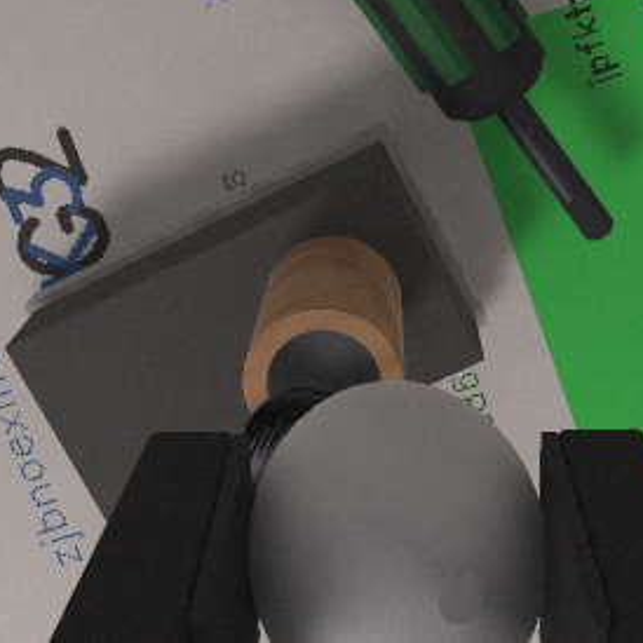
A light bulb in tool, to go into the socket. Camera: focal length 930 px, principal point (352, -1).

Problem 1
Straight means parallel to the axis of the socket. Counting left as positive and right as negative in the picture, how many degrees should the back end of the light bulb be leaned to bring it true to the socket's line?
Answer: 18.1°

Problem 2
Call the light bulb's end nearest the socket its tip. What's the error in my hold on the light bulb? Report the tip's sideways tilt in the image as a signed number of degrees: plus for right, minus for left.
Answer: -18.1°

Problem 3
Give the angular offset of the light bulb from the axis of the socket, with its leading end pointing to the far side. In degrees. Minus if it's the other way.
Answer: 22.7

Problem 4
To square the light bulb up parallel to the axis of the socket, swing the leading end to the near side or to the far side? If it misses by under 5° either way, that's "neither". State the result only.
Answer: Near side
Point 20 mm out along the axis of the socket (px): (314, 461)
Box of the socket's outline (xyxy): [266, 330, 381, 438]
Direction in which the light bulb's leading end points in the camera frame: [-0.33, 0.21, 0.92]
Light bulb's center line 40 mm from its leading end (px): (415, 556)
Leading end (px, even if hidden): (297, 452)
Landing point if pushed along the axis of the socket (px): (311, 353)
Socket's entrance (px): (323, 384)
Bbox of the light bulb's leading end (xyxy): [240, 390, 351, 516]

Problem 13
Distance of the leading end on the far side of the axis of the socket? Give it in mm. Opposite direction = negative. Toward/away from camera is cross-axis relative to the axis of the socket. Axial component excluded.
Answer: -5.0

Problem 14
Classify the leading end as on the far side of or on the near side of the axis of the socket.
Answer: Near side

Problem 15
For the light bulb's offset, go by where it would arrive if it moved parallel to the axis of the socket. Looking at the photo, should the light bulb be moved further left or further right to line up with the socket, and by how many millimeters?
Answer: Further right, 2.6 mm

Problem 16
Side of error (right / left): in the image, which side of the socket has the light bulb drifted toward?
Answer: Left
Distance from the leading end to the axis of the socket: 5.6 mm
